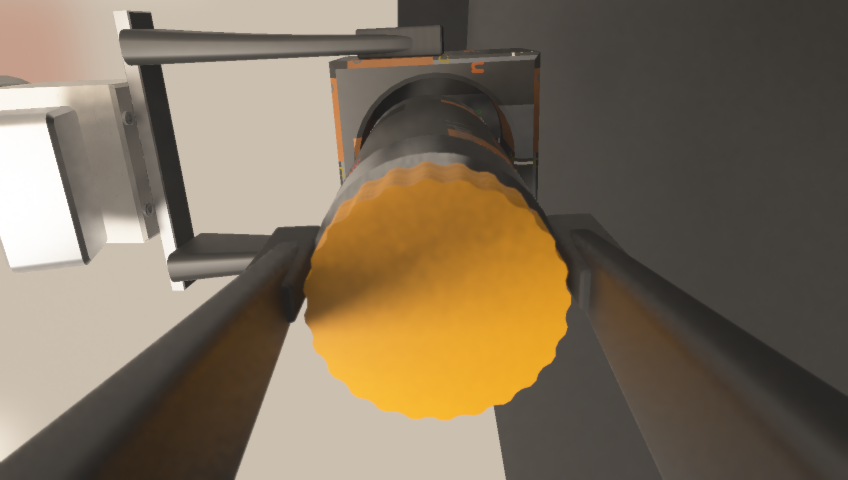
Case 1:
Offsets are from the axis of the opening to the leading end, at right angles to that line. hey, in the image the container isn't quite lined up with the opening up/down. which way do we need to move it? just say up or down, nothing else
up
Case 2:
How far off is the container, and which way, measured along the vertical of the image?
1 mm toward the bottom
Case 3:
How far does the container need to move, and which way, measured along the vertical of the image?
1 mm toward the top
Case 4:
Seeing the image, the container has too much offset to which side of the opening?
The left
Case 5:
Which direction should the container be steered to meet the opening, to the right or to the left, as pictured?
It should be steered to the right.
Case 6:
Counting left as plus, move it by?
-2 mm
